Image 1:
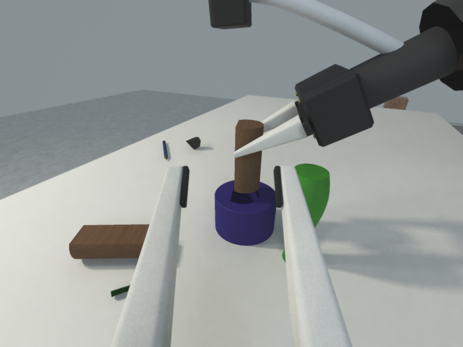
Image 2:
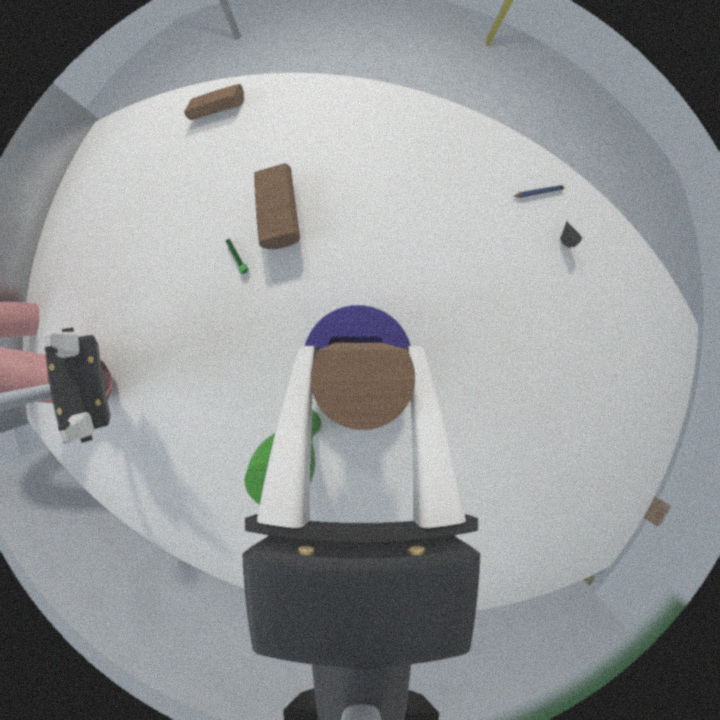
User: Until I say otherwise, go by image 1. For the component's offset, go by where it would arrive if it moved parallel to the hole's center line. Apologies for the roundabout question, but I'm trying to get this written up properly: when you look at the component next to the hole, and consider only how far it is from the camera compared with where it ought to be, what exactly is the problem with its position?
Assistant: It's too far from the camera

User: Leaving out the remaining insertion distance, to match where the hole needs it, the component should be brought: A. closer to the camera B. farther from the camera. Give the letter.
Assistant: A

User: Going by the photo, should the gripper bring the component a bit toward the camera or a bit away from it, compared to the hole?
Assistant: A bit toward the camera, 1.4 mm.

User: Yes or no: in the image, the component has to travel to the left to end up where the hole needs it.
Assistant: Yes
